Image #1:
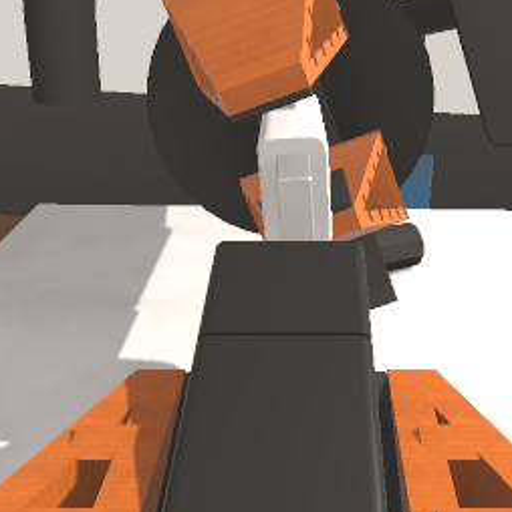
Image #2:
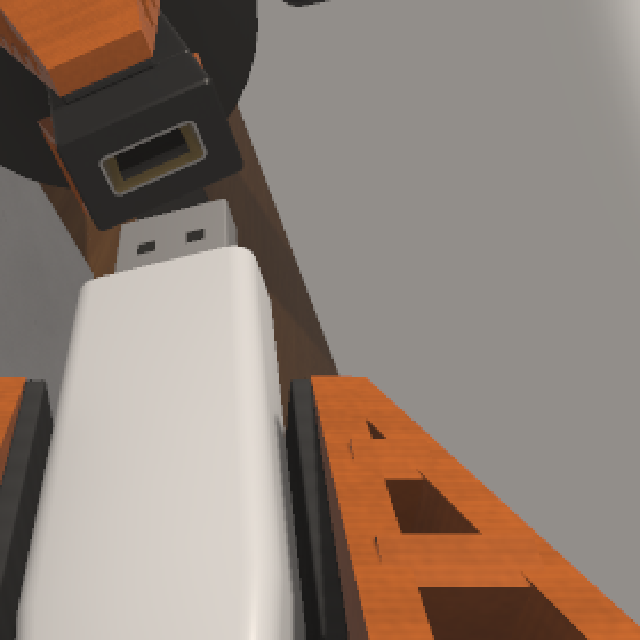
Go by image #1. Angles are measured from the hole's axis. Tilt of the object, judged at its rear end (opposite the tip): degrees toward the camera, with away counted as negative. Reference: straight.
-14°
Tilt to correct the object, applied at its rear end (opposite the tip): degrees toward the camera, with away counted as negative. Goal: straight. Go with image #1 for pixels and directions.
14°
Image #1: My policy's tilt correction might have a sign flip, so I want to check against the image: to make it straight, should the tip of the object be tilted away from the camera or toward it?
The tip should be tilted away from the camera.
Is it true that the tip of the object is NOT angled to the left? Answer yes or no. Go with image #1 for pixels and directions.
yes
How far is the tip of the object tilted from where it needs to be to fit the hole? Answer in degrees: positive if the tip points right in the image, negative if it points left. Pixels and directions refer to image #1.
+2°
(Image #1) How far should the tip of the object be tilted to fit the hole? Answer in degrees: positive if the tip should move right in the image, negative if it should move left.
-2°
